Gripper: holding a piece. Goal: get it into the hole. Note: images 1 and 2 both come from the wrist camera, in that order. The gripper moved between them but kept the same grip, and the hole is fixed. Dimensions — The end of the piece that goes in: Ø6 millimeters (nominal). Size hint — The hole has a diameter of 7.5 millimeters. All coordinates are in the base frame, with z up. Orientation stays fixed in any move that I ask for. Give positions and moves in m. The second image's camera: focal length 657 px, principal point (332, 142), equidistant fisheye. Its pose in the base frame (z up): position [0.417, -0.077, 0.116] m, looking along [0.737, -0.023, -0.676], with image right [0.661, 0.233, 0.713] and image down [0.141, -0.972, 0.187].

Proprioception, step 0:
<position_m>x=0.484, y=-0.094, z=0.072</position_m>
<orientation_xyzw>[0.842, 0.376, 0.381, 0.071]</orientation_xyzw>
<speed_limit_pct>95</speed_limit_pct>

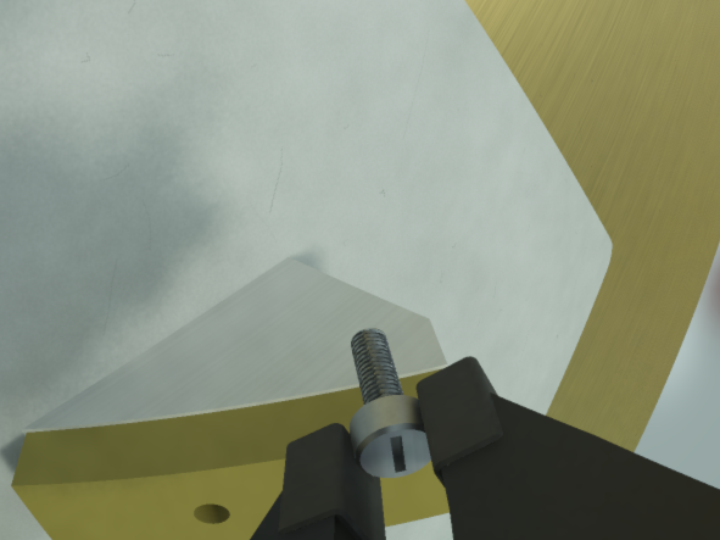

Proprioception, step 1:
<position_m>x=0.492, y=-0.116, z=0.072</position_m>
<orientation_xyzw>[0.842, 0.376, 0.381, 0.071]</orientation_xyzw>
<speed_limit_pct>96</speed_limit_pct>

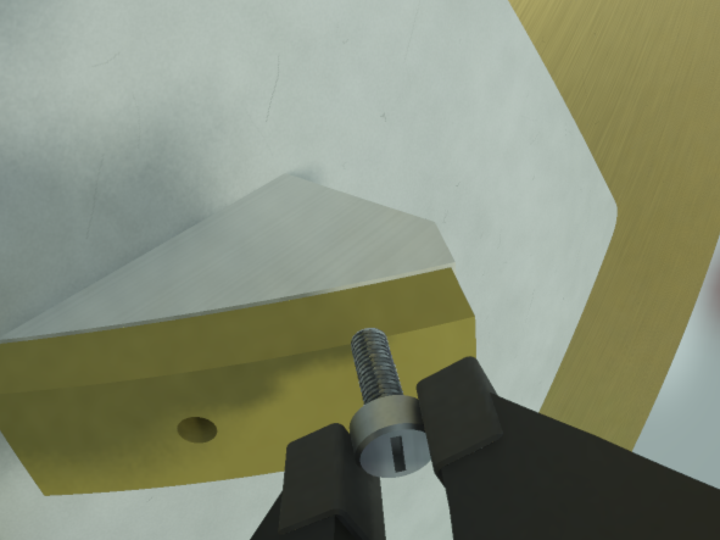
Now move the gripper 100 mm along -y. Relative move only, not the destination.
x=0.000, y=-0.100, z=0.000

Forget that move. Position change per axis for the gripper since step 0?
x=0.008, y=-0.022, z=0.000

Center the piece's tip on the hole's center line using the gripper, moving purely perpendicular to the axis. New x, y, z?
x=0.480, y=-0.145, z=0.051

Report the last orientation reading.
[0.842, 0.376, 0.381, 0.071]
